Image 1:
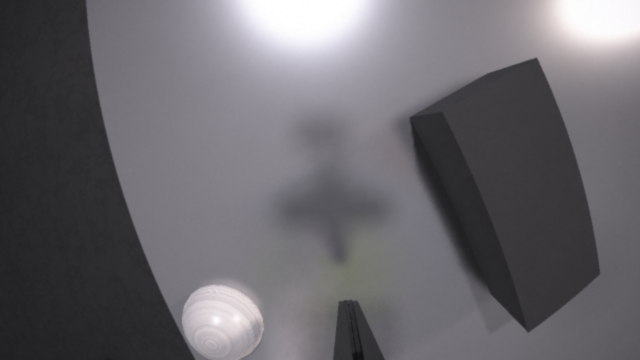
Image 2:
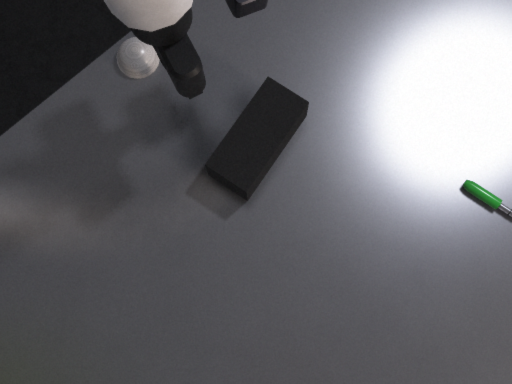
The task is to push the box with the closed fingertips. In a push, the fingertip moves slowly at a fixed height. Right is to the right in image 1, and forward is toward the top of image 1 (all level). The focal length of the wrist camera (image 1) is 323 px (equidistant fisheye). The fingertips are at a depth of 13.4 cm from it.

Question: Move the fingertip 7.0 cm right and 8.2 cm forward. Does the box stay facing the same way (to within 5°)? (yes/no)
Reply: no

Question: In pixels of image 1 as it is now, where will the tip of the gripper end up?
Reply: (509, 122)

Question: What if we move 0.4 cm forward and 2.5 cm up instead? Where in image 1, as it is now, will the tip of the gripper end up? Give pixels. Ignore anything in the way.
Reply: (353, 331)
